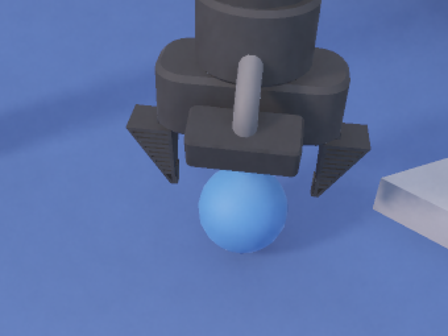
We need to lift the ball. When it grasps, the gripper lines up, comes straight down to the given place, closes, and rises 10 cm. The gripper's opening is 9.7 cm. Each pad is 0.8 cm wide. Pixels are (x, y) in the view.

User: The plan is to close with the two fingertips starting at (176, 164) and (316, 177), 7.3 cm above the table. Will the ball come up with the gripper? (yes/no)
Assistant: no
